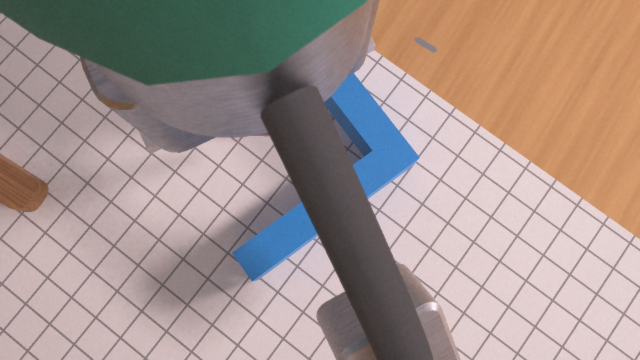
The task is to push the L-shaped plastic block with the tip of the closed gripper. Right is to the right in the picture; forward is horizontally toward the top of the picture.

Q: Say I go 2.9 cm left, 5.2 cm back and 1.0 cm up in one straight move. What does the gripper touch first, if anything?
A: Nothing
